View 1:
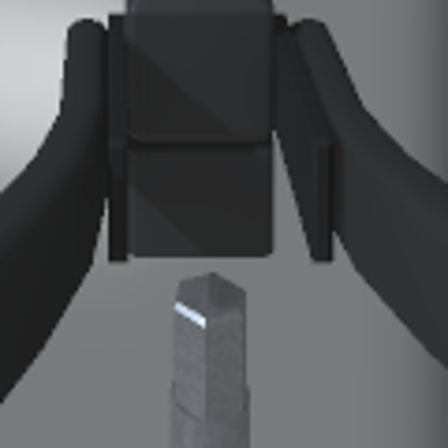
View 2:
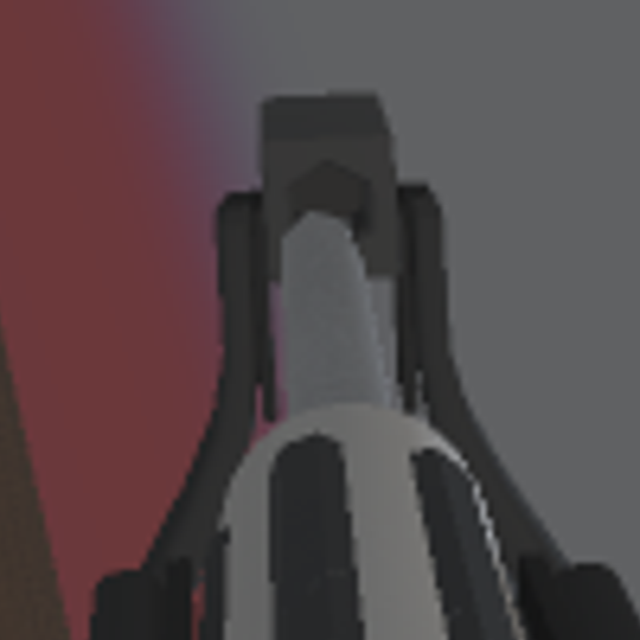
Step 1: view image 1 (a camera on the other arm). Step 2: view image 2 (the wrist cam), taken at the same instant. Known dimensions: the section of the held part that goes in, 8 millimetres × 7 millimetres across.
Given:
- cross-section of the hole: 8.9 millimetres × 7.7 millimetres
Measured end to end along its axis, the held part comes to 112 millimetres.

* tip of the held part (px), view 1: (210, 295)
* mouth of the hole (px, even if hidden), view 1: (194, 208)
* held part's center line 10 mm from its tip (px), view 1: (210, 390)
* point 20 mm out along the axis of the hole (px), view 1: (194, 396)
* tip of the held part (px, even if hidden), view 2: (320, 247)
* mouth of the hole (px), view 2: (330, 208)
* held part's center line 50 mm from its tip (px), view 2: (339, 416)
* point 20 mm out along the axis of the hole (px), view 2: (337, 258)
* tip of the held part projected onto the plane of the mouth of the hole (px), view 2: (317, 228)
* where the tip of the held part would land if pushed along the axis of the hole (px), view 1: (210, 221)
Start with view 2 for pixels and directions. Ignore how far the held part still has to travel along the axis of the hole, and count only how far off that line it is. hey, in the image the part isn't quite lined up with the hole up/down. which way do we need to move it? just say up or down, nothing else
up
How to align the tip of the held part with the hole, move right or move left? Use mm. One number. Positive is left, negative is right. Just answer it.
-1.3
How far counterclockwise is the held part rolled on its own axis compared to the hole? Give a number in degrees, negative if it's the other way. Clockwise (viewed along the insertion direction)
12
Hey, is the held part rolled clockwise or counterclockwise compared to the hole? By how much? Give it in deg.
counterclockwise, 12°
